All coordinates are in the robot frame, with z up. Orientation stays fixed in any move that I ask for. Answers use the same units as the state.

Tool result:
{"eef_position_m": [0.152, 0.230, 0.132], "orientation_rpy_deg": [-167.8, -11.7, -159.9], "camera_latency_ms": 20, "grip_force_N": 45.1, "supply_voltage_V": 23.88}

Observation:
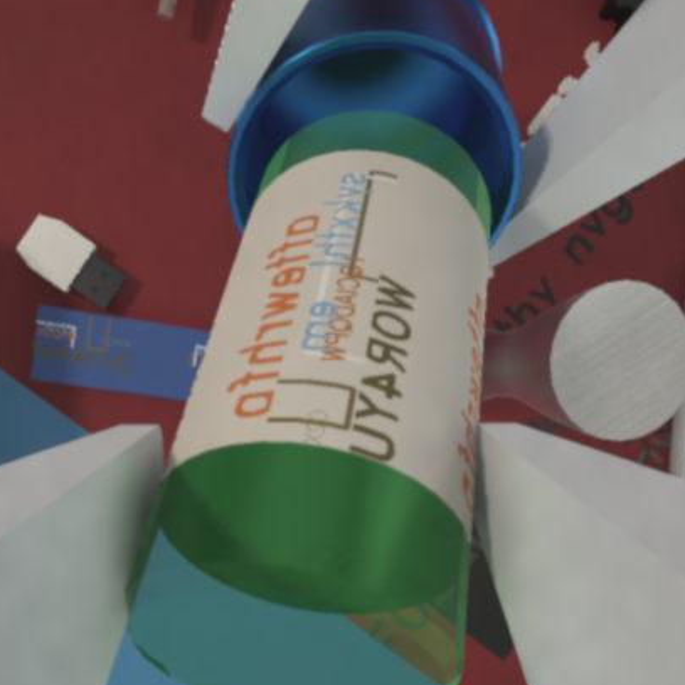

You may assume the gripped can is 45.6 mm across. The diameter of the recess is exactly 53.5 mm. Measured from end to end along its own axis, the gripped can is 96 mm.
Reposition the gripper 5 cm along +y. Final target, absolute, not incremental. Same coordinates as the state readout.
[0.152, 0.280, 0.132]
